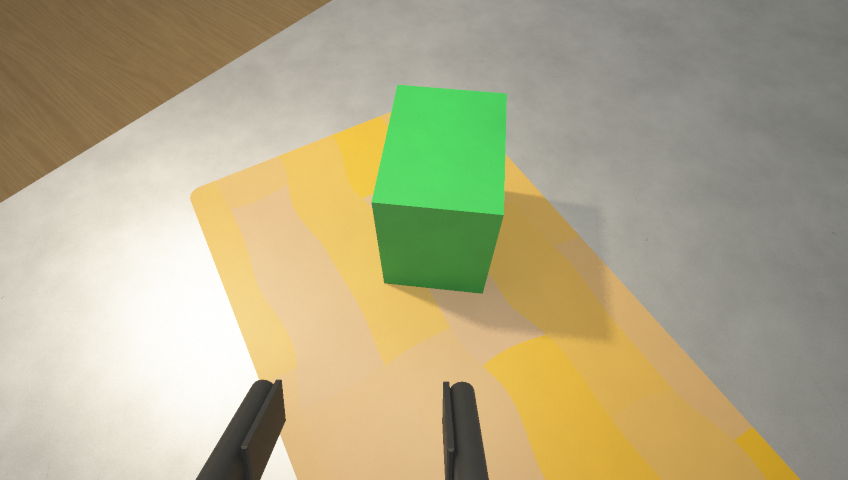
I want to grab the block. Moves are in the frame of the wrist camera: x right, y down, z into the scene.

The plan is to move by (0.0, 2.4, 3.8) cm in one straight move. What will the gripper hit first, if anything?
Nothing

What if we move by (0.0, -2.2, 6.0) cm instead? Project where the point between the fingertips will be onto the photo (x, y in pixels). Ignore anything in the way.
(382, 301)

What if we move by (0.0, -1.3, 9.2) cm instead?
(387, 310)

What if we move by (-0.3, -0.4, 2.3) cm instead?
(362, 366)

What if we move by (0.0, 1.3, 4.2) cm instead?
(377, 395)
